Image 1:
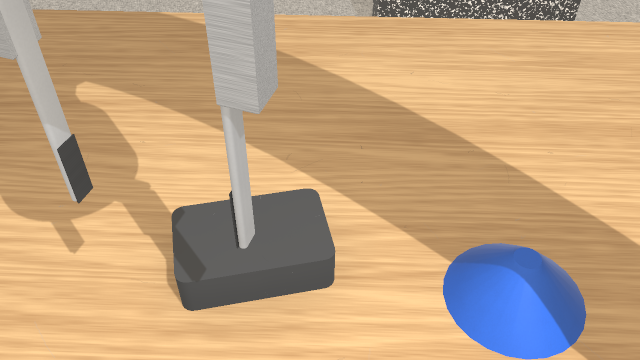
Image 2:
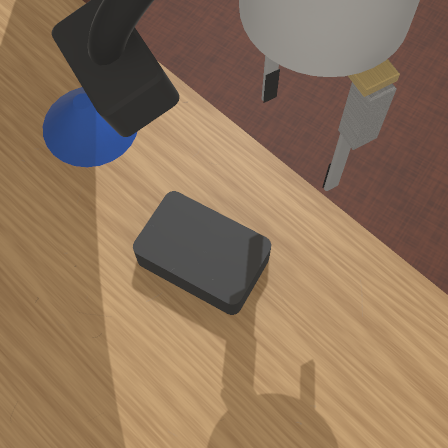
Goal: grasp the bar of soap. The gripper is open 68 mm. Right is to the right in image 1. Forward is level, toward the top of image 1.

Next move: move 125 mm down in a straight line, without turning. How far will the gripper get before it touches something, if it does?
About 110 mm
